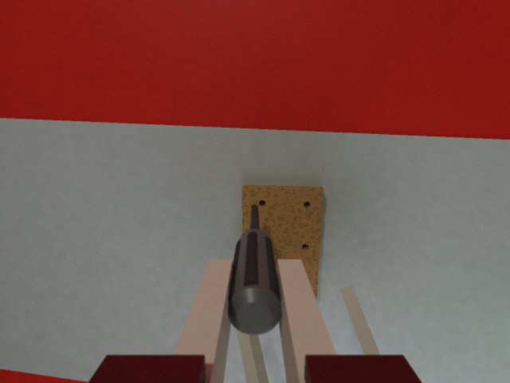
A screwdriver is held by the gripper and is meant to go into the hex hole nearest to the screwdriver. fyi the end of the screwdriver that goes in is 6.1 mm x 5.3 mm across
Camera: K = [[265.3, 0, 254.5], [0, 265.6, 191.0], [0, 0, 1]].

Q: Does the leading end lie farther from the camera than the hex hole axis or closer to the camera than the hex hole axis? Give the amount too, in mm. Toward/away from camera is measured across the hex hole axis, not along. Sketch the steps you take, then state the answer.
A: Leading end at (254, 207), hex hole at (262, 203)
Gap along the axis ≈ 18.8 mm
Pushed straight in, it lands at (257, 201)
Its miss has a component of 0.8 px closer to the camera
Scale that way ≈ 1.11 px/mm
Offset = 0.8 / 1.11 = 0.7 mm
Answer: Closer, 0.7 mm
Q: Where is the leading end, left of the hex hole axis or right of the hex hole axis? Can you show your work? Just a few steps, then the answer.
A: Leading end at (254, 207), hex hole at (262, 203)
Gap along the axis ≈ 18.8 mm
Pushed straight in, it lands at (257, 201)
Its miss has a component of 5.4 px left
Scale that way ≈ 1.16 px/mm
Offset = 5.4 / 1.16 = 4.7 mm
Answer: Left
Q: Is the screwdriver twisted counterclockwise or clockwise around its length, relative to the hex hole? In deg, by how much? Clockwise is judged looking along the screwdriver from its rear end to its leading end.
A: Can't tell exactly from this view: somewhere between 9° clockwise and 26° counterclockwise. A closer look or another angle would help.
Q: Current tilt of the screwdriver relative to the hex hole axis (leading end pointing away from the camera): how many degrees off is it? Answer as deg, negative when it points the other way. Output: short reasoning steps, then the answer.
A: If it were straight, the screwdriver would be seen about 19° from end-on
It's seen about 15° from end-on
Its rear end leans 19 - 15 = 4° closer to the camera, so its leading end points farther from the camera
Answer: 4
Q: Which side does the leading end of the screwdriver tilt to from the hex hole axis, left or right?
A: Left
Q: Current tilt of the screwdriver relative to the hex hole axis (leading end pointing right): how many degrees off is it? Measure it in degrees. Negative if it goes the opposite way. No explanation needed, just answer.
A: -5
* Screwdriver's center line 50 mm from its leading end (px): (254, 229)
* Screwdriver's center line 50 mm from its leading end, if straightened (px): (245, 232)
